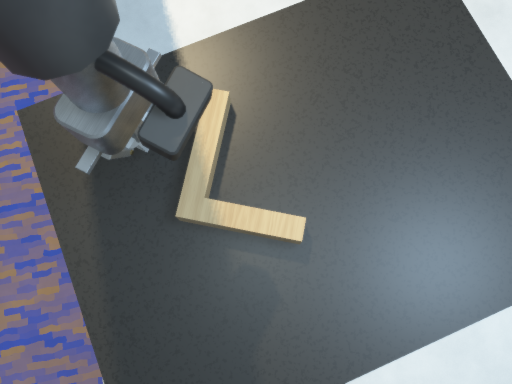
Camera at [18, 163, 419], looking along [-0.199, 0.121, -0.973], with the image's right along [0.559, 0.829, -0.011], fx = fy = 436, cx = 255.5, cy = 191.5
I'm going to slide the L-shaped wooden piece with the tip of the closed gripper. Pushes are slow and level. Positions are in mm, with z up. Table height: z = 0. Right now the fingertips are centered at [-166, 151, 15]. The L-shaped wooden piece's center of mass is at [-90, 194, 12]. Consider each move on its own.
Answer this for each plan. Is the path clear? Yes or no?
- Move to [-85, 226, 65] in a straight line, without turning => Yes
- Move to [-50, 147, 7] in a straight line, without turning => No
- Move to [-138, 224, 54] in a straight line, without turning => Yes
